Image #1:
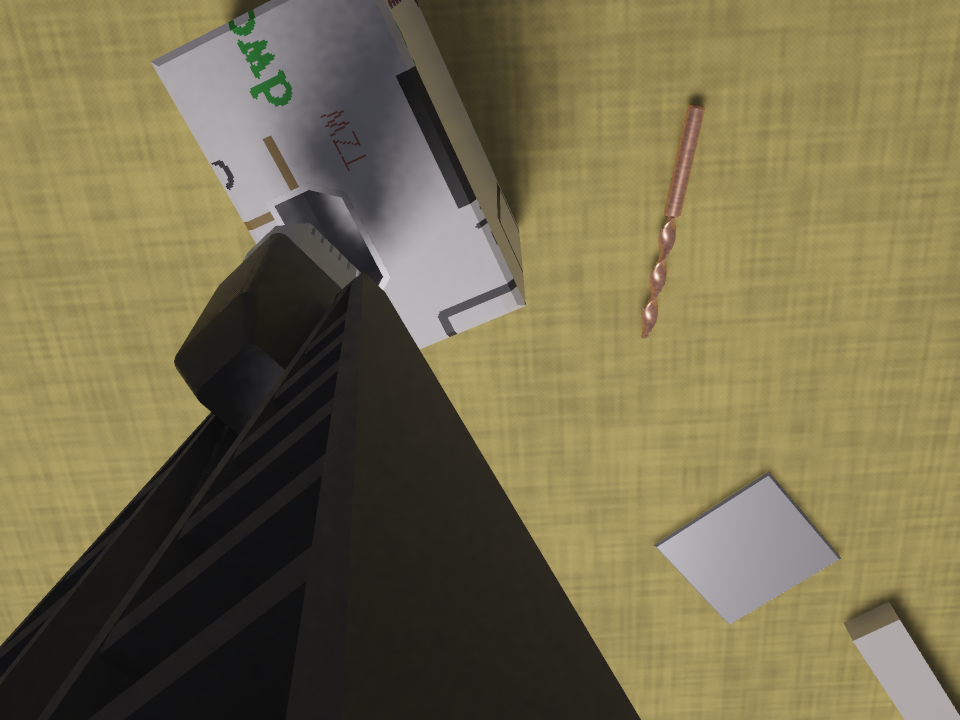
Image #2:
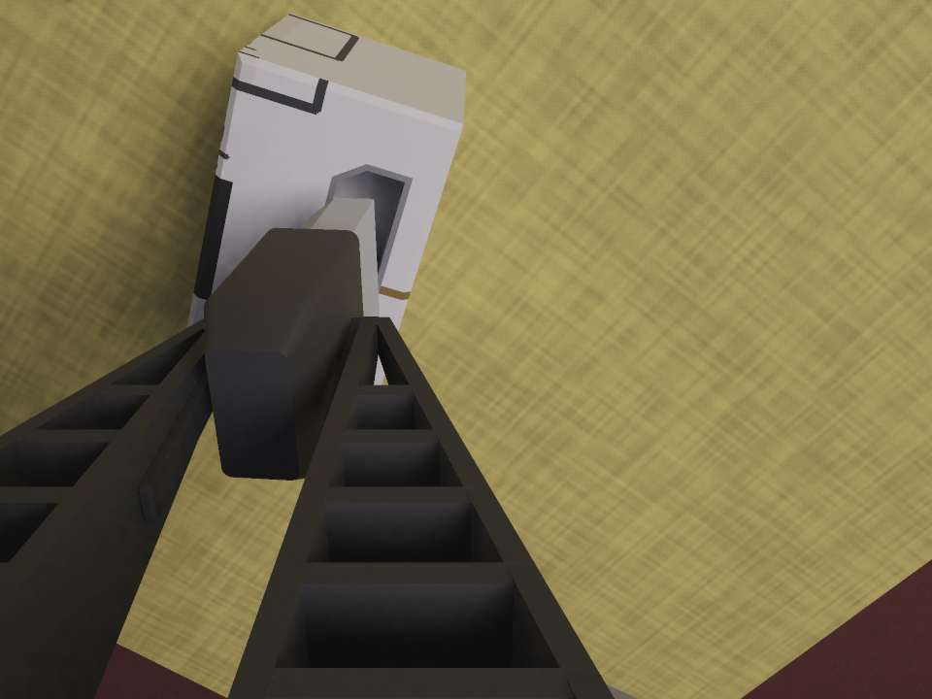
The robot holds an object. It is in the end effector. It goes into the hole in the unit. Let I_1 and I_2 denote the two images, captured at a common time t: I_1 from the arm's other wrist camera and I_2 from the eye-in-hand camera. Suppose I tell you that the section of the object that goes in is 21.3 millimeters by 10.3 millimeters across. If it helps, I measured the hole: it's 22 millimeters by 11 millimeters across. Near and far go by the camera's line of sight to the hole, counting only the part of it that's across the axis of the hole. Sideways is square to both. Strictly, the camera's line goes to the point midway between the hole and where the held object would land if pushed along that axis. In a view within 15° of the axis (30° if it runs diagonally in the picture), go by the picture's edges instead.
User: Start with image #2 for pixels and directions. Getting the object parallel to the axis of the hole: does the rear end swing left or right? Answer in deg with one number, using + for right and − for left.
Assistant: 5.0

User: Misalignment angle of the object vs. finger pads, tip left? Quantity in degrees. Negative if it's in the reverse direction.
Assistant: -5.2

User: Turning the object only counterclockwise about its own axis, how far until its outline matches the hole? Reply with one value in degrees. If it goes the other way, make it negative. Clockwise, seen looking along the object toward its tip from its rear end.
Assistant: -17.6
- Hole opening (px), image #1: (334, 250)
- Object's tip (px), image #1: (321, 278)
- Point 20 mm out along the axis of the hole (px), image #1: (313, 292)
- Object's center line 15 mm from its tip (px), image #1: (312, 312)
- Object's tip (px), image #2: (345, 262)
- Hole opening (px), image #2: (357, 231)
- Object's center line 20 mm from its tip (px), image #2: (314, 313)
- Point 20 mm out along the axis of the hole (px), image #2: (342, 277)
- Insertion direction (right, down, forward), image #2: [0.01, -0.48, 0.88]
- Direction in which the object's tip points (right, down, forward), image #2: [0.09, -0.45, 0.89]
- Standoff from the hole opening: 14.1 mm
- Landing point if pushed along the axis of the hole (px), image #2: (356, 230)
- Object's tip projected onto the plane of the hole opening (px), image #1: (336, 249)

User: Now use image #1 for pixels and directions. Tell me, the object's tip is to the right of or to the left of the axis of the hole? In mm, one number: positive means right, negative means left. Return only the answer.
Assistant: 0.2
